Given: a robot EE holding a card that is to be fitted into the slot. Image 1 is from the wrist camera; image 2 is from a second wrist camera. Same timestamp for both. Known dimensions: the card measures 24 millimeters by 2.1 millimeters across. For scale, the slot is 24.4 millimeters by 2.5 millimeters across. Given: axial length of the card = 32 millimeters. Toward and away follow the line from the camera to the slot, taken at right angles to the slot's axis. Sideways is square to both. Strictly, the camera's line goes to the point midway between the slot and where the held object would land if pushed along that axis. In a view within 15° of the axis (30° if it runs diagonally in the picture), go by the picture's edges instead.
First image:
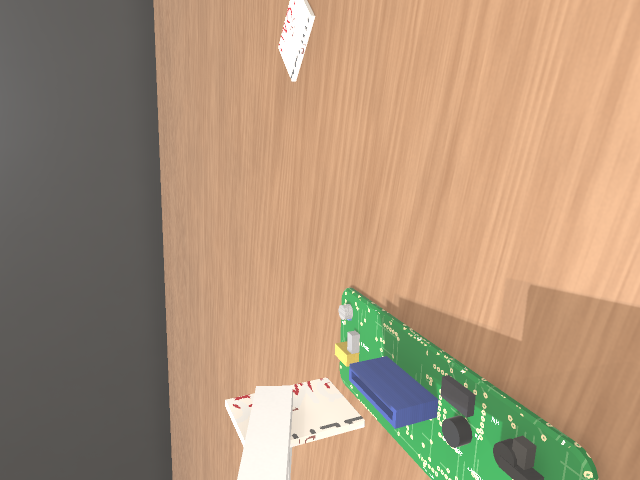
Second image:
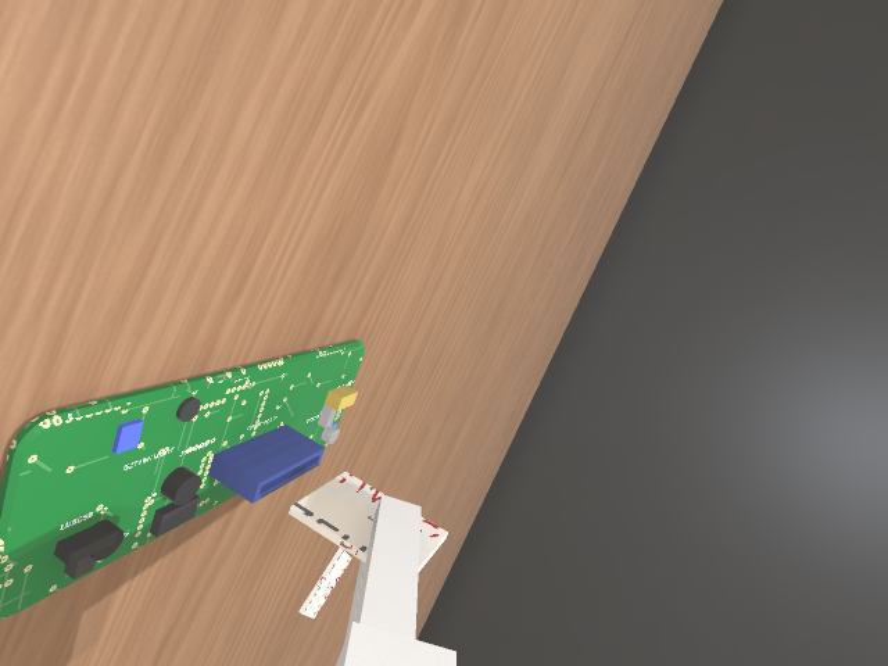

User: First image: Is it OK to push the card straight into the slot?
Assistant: Yes. It's lined up and straight, so push it straight in.
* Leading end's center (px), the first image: x=344, y=400
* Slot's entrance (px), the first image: x=370, y=393
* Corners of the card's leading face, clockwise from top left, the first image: x=327, y=377, x=365, y=420, x=365, y=426, x=327, y=383
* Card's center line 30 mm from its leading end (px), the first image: x=243, y=425
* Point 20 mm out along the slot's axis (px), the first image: x=307, y=408
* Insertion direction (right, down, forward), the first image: [0.91, -0.09, 0.40]
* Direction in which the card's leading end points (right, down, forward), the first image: [0.91, -0.09, 0.40]
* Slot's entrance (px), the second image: x=292, y=473
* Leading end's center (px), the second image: x=318, y=490
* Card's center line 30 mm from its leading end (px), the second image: x=421, y=553
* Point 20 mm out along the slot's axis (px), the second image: x=356, y=513
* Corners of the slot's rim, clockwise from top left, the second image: x=261, y=486, x=320, y=454, x=317, y=462, x=258, y=495
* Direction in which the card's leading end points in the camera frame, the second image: [-0.86, -0.42, 0.29]
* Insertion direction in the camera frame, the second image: [-0.86, -0.42, 0.28]
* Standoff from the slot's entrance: 8.5 mm
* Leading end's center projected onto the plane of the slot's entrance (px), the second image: x=291, y=473
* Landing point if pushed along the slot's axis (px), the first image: x=370, y=394
